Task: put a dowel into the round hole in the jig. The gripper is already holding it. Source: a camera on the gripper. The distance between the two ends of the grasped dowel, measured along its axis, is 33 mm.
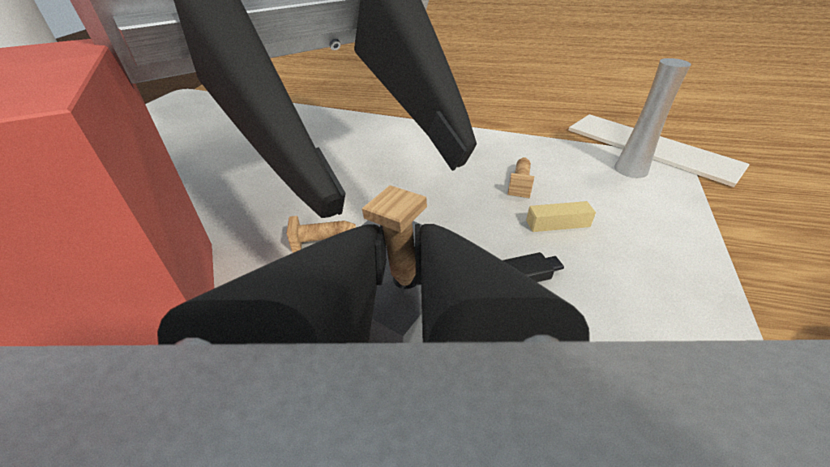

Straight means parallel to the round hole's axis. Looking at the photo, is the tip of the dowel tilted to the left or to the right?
To the right.
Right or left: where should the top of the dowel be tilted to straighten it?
right
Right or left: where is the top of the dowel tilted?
left
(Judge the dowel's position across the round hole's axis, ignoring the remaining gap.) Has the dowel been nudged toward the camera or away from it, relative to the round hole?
Toward it
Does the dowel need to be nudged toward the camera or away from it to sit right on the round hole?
Away from it
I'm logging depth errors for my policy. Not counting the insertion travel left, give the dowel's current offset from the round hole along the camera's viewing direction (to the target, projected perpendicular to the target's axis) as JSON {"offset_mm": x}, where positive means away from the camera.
{"offset_mm": -2.8}
